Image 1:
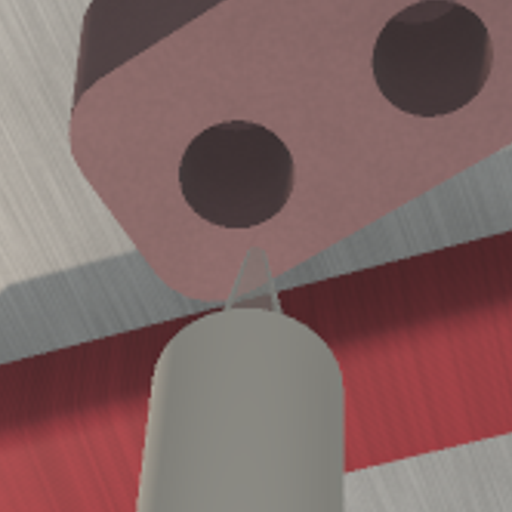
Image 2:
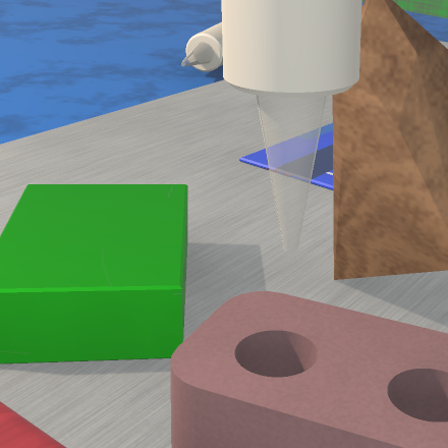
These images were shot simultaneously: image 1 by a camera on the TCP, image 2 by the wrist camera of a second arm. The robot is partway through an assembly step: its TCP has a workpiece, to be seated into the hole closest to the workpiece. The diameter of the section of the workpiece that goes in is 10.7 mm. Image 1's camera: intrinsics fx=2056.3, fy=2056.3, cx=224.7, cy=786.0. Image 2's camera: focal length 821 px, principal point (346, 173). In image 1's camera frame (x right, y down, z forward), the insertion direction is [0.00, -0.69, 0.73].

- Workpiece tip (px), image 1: (256, 255)
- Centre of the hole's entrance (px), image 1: (236, 175)
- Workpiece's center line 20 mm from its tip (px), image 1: (250, 355)
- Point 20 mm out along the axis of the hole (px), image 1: (237, 261)
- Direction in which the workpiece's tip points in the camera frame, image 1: [0.04, -0.70, 0.72]
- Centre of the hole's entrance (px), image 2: (276, 352)
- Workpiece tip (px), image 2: (290, 248)
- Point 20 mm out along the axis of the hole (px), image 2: (281, 241)
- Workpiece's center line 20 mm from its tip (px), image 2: (291, 122)
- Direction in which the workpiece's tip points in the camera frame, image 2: [-0.03, 0.94, 0.33]
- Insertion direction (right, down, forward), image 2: [-0.07, 0.93, 0.36]
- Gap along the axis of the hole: 19.6 mm
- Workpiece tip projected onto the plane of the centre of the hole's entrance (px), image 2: (285, 357)
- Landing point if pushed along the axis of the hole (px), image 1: (254, 172)
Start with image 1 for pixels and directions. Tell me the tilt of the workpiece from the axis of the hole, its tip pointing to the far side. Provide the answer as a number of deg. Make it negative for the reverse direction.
-1
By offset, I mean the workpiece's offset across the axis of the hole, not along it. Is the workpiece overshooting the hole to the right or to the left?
right
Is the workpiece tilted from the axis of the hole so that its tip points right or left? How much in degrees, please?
2 deg right
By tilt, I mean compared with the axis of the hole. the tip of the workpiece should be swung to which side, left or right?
left
